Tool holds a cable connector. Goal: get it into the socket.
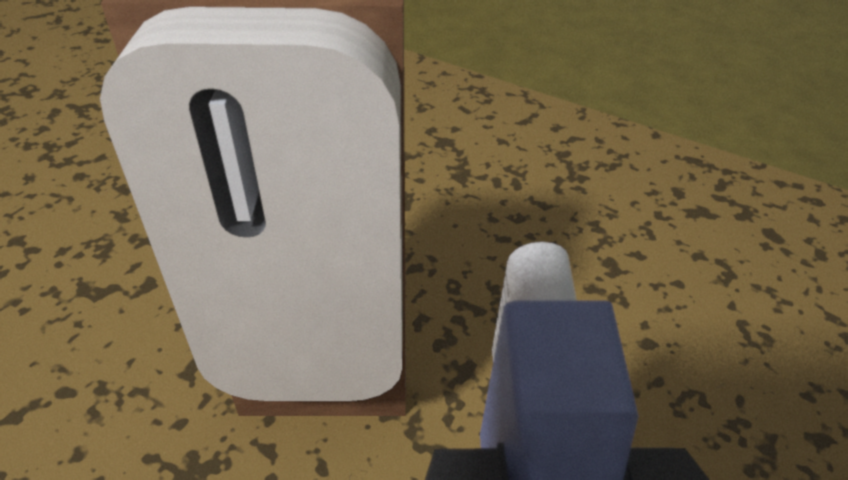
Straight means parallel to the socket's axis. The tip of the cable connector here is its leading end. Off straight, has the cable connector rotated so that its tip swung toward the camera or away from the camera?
Toward the camera
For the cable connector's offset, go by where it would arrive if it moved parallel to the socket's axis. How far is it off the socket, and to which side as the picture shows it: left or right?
43.3 mm to the right
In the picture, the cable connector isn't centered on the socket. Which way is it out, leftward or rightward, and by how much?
Rightward, 43.3 mm
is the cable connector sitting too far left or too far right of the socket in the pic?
too far right
